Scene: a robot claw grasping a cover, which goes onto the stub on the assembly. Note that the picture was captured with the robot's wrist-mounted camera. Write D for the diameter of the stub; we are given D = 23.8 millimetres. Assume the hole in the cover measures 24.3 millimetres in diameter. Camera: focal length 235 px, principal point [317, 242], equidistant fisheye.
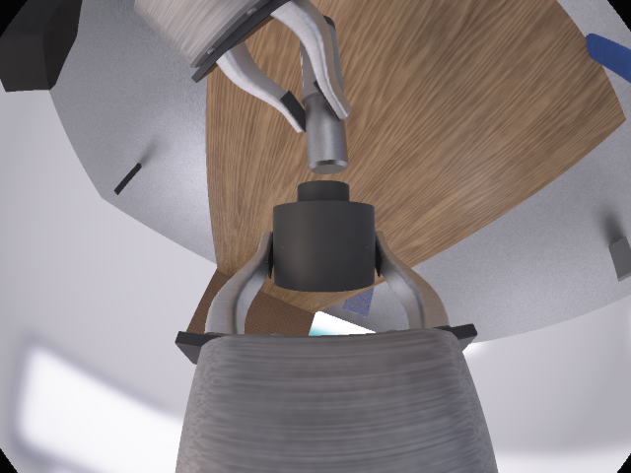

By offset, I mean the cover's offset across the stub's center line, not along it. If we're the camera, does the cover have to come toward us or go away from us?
away from us
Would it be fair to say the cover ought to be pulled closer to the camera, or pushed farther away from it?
pushed
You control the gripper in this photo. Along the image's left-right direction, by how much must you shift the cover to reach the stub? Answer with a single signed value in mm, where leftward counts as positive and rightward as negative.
-3 mm
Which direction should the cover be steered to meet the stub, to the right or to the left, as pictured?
It should be steered to the right.
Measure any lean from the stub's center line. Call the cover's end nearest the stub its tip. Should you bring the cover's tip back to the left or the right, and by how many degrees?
The left, 3°
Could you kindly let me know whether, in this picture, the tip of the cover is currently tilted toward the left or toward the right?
The tip is tilted toward the right.
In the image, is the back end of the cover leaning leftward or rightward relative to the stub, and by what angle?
Leftward, 3°
